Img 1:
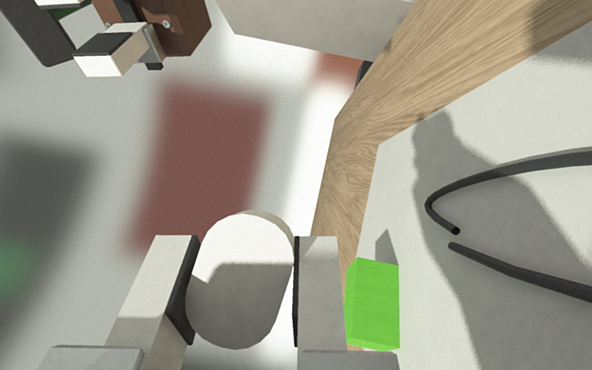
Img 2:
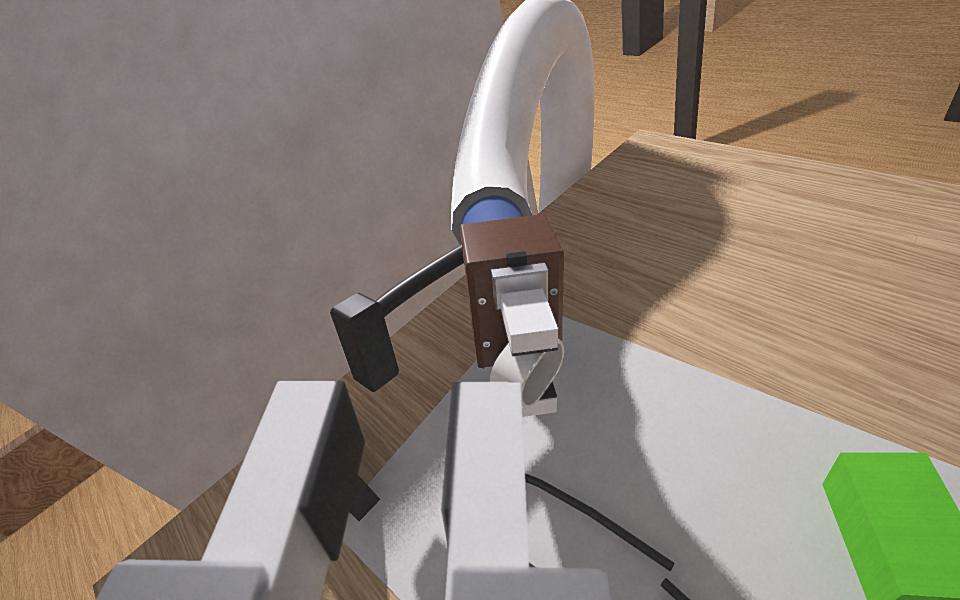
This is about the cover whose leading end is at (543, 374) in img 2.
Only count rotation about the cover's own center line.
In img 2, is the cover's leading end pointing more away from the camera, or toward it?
toward

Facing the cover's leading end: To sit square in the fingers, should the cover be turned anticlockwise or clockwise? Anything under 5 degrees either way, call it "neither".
clockwise

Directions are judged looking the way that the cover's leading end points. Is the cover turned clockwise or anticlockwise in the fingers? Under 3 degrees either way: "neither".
clockwise

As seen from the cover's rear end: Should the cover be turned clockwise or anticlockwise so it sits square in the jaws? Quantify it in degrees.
anticlockwise, 18 degrees

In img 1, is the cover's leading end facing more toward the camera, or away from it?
away
